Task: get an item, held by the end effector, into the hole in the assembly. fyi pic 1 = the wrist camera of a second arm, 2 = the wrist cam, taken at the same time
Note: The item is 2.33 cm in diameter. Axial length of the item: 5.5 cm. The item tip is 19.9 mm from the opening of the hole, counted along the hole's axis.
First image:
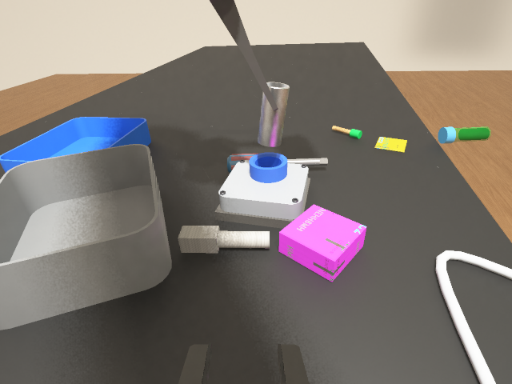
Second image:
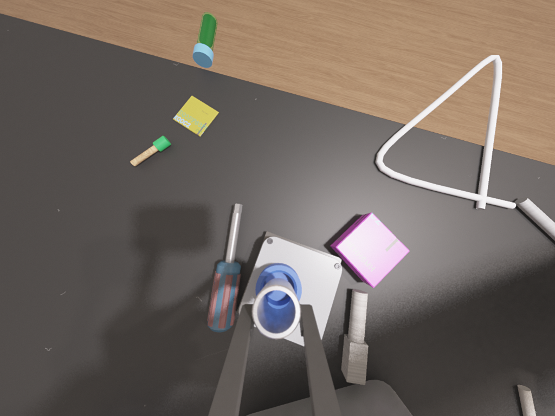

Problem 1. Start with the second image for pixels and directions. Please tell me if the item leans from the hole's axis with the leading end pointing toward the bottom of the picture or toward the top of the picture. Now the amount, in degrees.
down, 8°

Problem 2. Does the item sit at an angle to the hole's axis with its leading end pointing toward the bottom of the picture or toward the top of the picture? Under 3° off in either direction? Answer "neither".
down

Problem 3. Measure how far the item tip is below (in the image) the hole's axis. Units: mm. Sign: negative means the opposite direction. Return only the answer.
-1
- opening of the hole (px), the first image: [268, 160]
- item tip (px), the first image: [269, 142]
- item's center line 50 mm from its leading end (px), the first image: [276, 90]
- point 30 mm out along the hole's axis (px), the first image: [267, 132]
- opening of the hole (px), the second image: [278, 289]
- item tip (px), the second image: [278, 294]
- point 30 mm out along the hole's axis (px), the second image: [278, 301]
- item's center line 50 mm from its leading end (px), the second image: [276, 309]
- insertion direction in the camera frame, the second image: [0.00, 0.16, 0.99]
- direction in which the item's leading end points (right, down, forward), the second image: [0.01, 0.30, 0.95]
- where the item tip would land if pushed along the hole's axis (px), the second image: [278, 287]
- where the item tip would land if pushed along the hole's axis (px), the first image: [269, 160]
